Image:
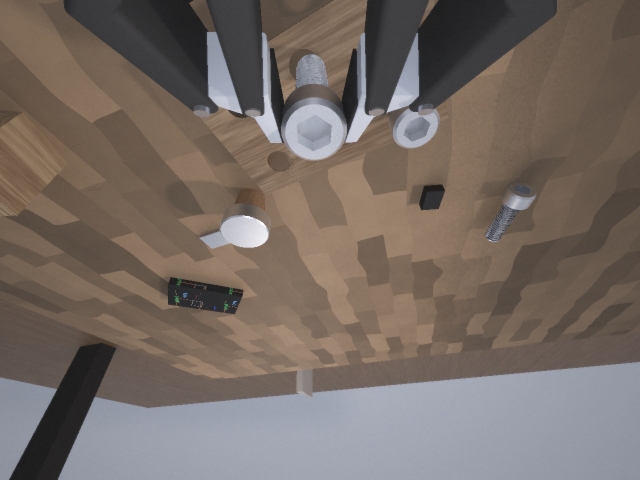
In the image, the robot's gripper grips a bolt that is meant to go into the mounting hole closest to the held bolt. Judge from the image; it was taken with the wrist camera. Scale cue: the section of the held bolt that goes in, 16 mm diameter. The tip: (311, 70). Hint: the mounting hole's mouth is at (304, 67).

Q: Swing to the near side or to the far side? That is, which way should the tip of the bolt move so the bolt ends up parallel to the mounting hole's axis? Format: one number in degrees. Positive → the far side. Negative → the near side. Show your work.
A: If it were straight, the bolt would be seen about 18° from end-on
It's seen about 17° from end-on
Its tail end leans 18 - 17 = 1° to the near side, so its tip points to the far side
So: -1
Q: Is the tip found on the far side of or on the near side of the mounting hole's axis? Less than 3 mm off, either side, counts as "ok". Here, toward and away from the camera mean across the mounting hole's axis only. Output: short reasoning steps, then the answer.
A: Tip at (311, 70), mounting hole at (304, 67)
Gap along the axis ≈ 5.4 mm
Pushed straight in, it lands at (311, 67)
Its miss has a component of 0.6 px to the near side
Scale that way ≈ 2.07 px/mm
Offset = 0.6 / 2.07 = 0.3 mm
So: ok
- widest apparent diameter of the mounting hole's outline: 35 px
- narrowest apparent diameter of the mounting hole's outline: 31 px
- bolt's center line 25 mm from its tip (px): (312, 89)
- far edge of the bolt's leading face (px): (310, 85)
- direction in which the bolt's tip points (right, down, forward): [-0.04, -0.76, 0.65]
